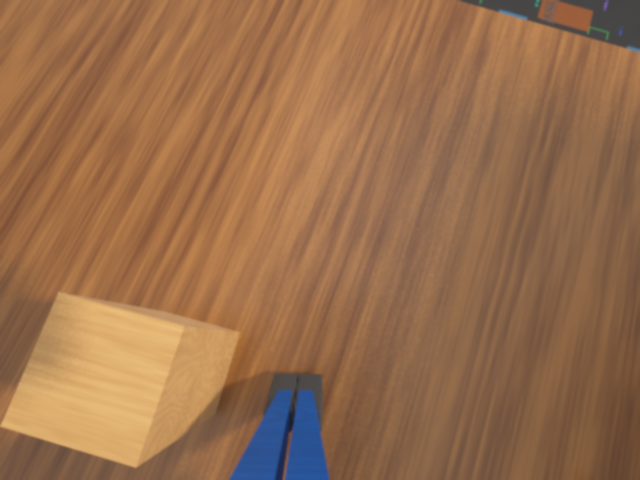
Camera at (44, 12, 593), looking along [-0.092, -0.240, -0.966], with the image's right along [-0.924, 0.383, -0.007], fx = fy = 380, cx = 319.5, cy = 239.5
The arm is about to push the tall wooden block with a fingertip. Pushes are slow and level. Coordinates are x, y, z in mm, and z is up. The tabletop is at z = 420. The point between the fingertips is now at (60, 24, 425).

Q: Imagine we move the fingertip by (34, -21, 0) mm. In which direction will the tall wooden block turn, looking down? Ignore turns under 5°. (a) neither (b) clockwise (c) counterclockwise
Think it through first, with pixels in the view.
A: The push goes from (298, 382) to (205, 366).
In the view, it goes mostly left.
The center of mass is at (153, 366). Projected to the push's height, it's at (184, 361).
The push's line passes through the center of mass.
Pushing left, through the center of mass, slides it with almost no turn.
Answer: a

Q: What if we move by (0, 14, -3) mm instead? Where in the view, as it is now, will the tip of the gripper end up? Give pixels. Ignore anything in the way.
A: (311, 415)
